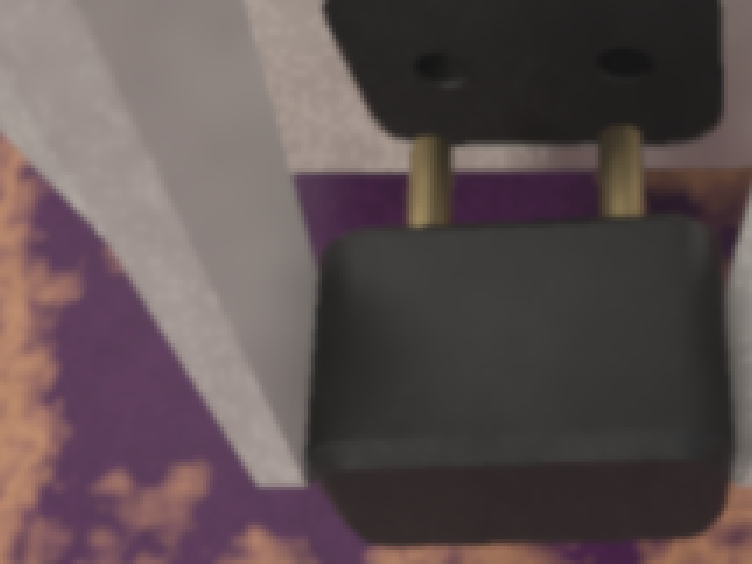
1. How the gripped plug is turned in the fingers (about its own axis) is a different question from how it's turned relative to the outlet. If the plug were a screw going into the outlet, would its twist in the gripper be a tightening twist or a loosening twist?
It would be a loosening twist of 5 degrees.

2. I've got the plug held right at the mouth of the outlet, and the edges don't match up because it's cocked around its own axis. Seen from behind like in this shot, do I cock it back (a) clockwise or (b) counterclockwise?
b

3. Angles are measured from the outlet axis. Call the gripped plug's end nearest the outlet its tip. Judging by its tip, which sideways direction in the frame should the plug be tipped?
Right

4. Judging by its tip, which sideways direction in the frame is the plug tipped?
Left

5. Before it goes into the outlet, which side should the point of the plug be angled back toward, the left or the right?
It should be angled back toward the right.

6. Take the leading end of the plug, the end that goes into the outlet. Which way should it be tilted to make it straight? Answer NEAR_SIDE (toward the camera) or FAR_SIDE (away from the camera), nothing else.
NEAR_SIDE

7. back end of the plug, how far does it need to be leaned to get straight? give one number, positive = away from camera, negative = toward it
+6°

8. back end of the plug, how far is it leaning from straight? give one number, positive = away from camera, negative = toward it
-6°
